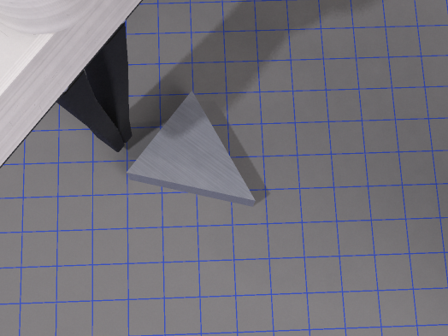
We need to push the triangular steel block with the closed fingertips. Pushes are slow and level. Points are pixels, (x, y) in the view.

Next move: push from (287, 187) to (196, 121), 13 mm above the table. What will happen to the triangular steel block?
It slides, and turns counterclockwise by about 15° (seen from above).
